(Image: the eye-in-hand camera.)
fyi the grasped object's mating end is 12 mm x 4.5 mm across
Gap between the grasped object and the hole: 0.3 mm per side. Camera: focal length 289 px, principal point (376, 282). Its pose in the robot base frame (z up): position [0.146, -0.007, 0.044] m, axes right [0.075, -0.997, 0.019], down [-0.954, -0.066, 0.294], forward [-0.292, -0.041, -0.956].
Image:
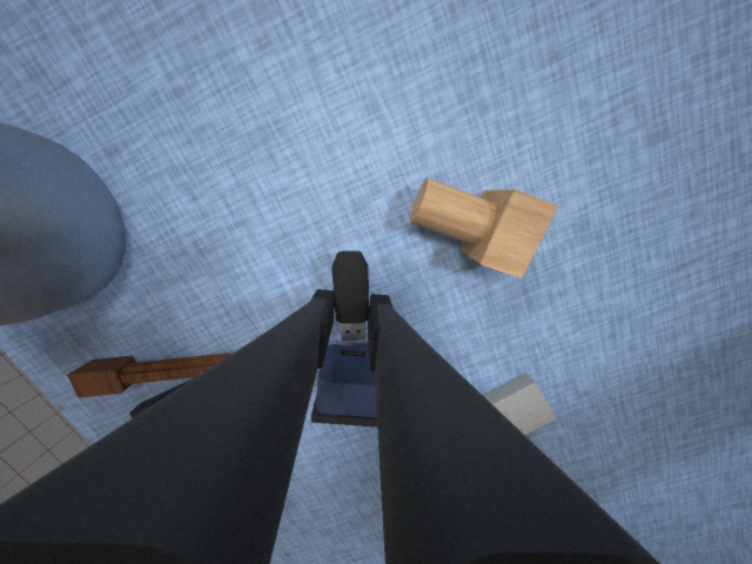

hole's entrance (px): (353, 353)
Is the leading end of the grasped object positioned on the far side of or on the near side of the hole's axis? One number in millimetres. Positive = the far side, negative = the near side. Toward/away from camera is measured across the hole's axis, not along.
-5.1
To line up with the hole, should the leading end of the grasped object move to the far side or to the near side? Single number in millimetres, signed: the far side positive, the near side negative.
5.1
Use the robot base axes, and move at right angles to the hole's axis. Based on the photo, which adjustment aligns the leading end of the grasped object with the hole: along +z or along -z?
-z
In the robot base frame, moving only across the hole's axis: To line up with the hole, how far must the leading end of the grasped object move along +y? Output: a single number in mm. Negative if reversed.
-0.6
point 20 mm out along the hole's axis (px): (356, 318)
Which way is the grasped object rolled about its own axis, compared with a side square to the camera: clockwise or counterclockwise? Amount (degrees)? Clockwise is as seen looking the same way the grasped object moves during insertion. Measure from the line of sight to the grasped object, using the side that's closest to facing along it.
4° clockwise
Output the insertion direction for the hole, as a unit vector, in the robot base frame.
[-1.00, 0.03, 0.00]
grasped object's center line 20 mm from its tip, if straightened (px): (357, 300)
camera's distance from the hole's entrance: 15.7 cm
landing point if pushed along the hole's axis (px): (351, 358)
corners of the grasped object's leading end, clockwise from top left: (341, 335), (365, 334), (365, 340), (341, 341)
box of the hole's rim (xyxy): [341, 349, 365, 356]
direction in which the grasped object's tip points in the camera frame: [0.01, 0.89, 0.45]
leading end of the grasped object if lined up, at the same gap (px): (355, 333)
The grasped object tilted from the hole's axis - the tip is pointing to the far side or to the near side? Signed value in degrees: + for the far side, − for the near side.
10
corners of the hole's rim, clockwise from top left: (341, 349), (365, 351), (365, 356), (341, 354)
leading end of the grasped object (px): (353, 338)
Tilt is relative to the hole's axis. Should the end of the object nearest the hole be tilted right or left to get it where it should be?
left
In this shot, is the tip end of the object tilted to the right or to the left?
It's tilted to the right.
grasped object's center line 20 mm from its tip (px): (351, 303)
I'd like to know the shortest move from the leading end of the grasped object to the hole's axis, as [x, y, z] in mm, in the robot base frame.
[0.0, -0.6, -5.1]
